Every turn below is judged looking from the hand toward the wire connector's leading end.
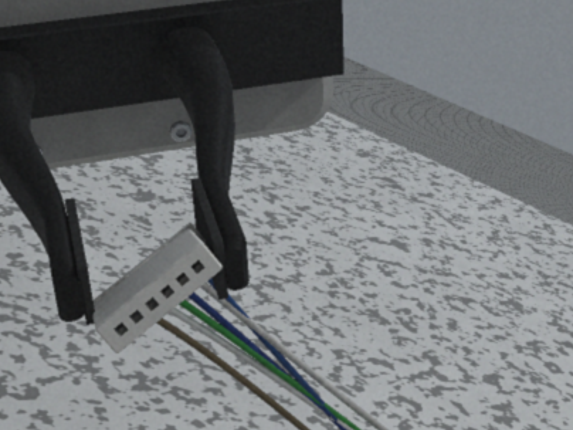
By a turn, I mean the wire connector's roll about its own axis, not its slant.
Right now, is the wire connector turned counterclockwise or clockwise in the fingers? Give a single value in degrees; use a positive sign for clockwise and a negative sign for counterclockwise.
29.8

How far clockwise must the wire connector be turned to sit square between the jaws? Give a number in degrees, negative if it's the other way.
-29.8
